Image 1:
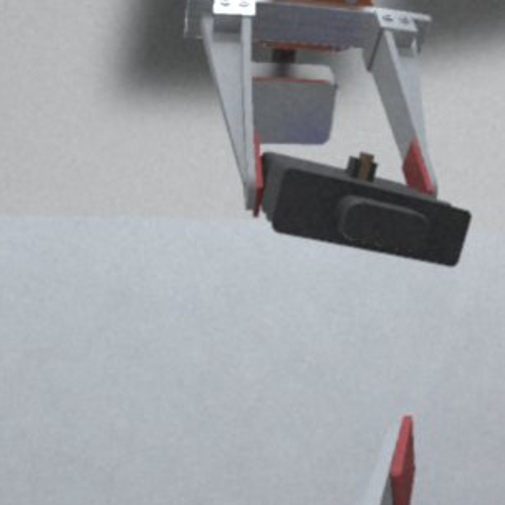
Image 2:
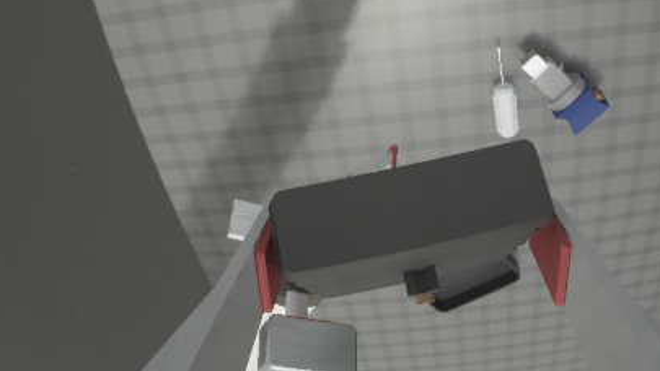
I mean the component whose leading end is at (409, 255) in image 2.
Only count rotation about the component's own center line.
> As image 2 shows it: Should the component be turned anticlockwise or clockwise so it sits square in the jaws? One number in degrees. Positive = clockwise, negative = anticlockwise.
11

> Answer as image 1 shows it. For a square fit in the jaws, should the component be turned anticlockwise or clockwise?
Anticlockwise

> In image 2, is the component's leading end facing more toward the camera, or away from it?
Away

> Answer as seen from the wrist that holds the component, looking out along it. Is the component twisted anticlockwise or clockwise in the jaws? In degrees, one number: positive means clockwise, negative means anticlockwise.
-11

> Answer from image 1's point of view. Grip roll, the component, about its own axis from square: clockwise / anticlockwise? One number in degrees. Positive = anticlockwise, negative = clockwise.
-11
